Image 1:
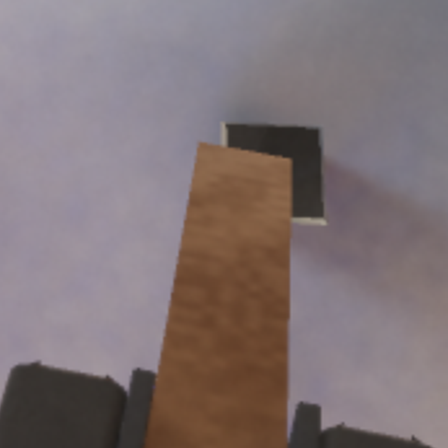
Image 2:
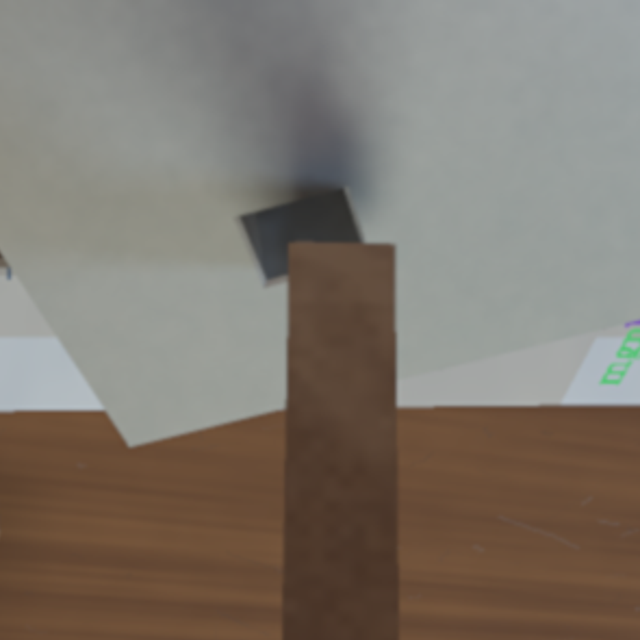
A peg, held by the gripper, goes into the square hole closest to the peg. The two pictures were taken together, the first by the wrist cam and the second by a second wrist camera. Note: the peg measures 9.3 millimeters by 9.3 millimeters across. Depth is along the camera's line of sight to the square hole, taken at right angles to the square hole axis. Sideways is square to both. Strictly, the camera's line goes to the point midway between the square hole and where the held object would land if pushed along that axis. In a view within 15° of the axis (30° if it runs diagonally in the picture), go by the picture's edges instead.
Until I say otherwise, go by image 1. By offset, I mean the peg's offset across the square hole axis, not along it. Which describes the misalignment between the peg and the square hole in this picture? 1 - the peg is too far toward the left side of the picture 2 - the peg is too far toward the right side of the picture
1
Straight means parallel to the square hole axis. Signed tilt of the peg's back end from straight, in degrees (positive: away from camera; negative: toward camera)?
-4°
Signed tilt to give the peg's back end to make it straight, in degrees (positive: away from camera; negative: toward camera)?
+4°
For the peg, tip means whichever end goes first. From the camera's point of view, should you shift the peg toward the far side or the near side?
The near side
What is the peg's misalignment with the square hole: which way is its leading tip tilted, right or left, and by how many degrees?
Left, 8 degrees
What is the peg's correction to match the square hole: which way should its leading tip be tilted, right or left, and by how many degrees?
Right, 8 degrees
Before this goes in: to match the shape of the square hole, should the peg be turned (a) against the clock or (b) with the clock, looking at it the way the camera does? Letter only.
a
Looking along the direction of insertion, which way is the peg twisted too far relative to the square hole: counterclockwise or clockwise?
clockwise
